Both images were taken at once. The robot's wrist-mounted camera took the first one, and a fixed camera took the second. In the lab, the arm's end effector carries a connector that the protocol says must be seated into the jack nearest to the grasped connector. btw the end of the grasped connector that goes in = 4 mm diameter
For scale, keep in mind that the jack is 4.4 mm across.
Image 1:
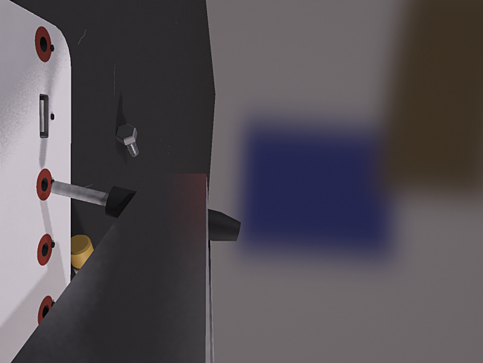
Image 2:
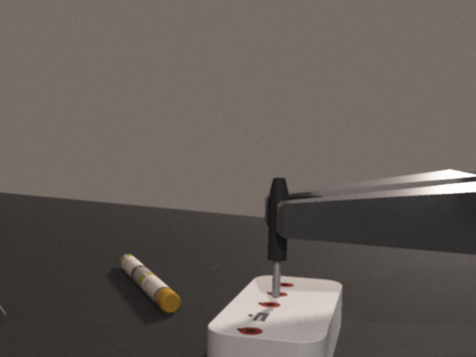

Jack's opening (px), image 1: (44, 184)
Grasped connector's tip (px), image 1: (52, 186)
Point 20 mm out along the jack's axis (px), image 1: (108, 188)
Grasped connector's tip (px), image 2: (275, 297)
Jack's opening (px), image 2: (270, 304)
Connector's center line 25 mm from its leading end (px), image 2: (277, 246)
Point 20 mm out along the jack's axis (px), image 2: (271, 264)
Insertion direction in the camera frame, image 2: [-0.02, 1.00, 0.06]
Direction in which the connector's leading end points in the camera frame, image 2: [-0.04, 0.99, -0.14]
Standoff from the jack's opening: 4 mm
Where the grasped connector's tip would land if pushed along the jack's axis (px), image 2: (275, 305)
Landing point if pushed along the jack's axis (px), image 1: (40, 185)
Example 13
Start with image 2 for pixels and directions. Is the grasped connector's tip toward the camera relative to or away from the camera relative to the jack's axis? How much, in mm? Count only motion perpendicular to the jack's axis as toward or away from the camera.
1 mm toward
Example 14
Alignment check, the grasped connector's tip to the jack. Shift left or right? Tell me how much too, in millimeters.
3 mm left
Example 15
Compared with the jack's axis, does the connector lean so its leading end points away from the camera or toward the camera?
Toward
